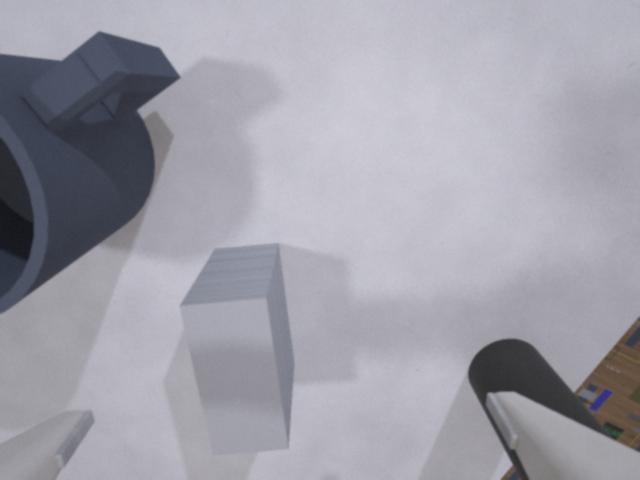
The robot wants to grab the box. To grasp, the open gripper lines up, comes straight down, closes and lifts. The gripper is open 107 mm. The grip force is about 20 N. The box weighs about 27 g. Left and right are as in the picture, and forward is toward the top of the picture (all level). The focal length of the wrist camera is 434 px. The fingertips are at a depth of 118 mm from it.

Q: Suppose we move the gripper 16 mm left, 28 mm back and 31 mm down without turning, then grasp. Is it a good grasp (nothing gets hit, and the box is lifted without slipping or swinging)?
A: No.

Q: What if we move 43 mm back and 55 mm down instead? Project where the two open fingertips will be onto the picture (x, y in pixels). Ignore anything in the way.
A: (173, 404) and (424, 393)

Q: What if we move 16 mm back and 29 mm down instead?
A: (141, 392) and (449, 379)

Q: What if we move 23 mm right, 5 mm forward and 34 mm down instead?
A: (205, 332) and (515, 319)

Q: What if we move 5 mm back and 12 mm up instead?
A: (73, 465) and (502, 446)

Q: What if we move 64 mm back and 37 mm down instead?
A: (165, 479) and (431, 467)
